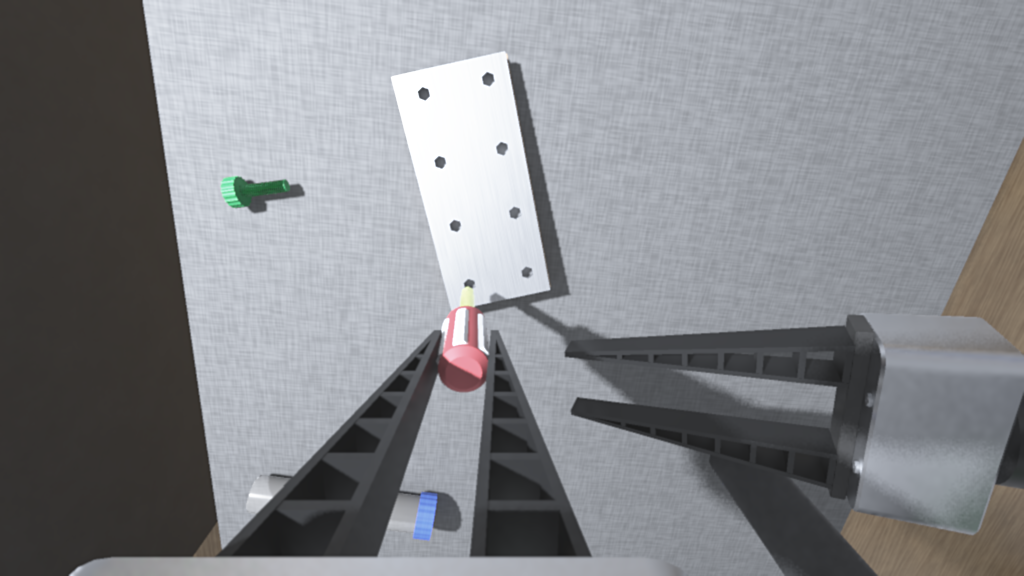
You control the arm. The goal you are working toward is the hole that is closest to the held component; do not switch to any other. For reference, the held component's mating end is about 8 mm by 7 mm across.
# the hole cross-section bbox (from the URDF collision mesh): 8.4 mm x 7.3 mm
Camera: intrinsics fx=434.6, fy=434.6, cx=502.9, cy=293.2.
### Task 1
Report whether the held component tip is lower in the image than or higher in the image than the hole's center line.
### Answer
Higher
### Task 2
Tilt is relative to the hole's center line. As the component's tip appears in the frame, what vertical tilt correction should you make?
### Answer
Tip tilted down
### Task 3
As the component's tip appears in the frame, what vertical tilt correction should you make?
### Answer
Tip tilted down
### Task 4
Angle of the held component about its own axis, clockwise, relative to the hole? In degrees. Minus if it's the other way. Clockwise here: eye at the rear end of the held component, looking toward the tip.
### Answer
+12
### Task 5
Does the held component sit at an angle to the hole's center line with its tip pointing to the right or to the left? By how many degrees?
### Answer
2° left
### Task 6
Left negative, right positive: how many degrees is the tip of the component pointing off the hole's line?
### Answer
-2°
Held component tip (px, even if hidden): (467, 292)
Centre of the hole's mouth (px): (469, 284)
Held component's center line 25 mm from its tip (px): (467, 305)
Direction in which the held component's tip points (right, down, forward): [-0.06, -0.29, 0.96]
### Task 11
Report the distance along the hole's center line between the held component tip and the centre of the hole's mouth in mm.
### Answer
Unclear when looking along the axis: about 20 to 49 mm. A side view would settle it.
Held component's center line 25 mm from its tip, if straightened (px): (465, 304)
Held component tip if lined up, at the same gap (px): (467, 294)
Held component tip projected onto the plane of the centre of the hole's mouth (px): (469, 282)
